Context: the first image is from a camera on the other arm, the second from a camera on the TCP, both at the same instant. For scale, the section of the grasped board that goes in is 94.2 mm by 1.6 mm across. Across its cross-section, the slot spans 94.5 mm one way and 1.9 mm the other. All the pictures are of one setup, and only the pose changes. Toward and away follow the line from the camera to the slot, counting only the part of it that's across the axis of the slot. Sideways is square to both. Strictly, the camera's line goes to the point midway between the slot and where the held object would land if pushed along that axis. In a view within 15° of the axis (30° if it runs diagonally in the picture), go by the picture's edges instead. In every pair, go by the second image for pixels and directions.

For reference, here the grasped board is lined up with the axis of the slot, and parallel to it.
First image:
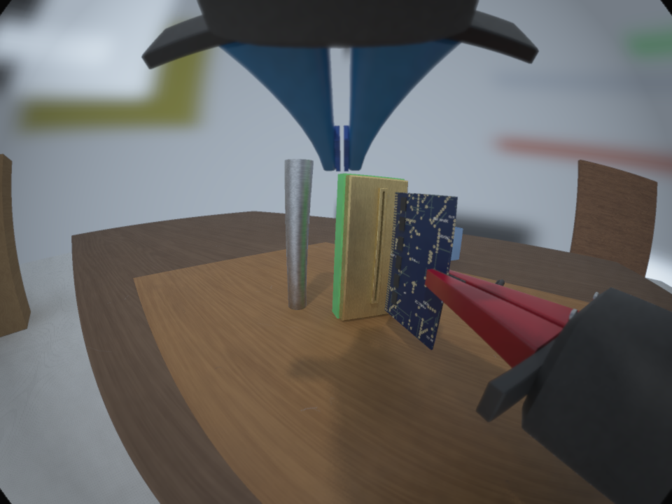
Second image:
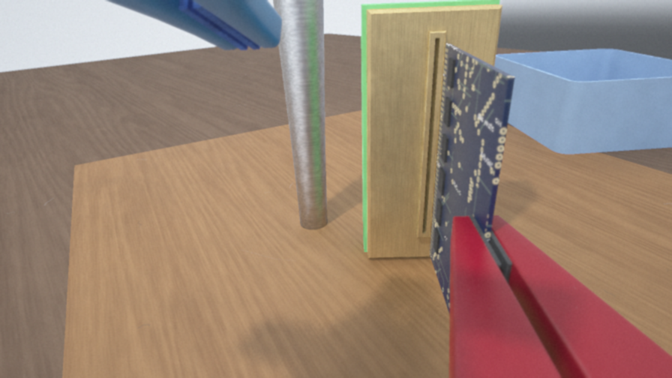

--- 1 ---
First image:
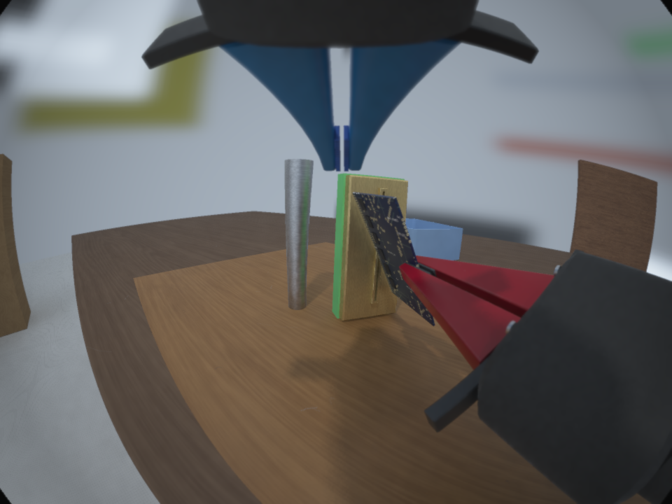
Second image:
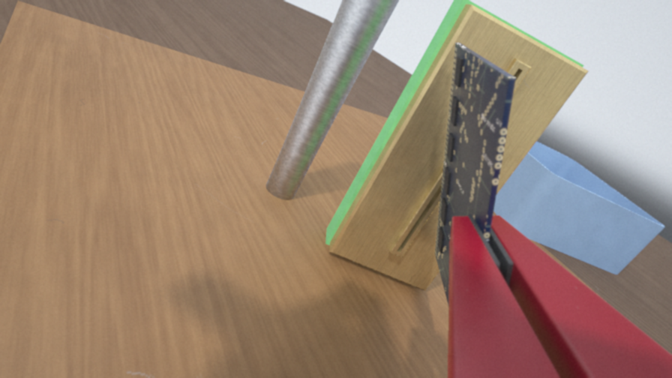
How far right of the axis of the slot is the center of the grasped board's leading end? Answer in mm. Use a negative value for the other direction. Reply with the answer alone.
-0.6
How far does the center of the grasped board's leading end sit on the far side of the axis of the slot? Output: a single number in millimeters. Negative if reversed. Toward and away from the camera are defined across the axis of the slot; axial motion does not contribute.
-6.9
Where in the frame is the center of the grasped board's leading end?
(445, 160)
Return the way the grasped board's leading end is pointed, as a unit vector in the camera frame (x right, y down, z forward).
[0.06, -0.45, 0.89]

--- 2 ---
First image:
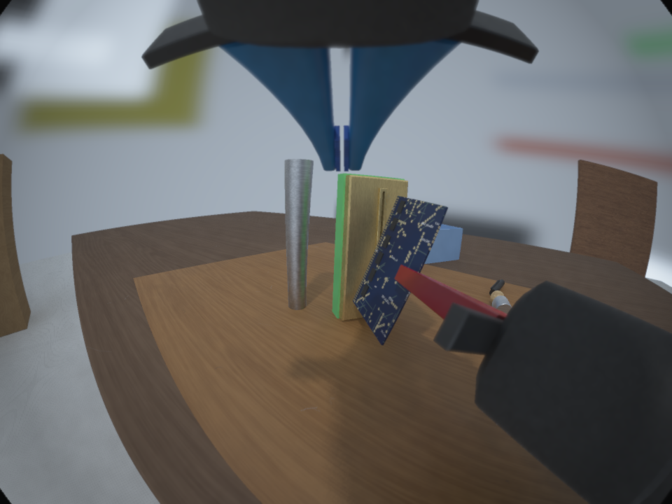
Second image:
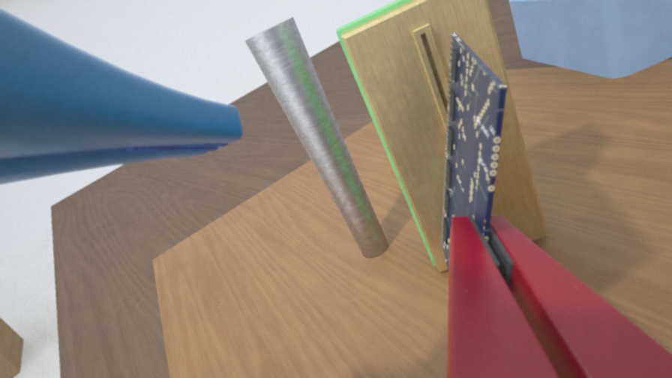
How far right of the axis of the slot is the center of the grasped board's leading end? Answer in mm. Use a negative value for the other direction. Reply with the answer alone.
-5.5
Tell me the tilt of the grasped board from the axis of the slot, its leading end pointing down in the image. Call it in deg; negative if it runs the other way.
-5
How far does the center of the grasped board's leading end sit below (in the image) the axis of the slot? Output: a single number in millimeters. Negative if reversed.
2.5
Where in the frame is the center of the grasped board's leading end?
(447, 152)
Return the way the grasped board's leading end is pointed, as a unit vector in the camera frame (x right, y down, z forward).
[0.06, -0.52, 0.85]
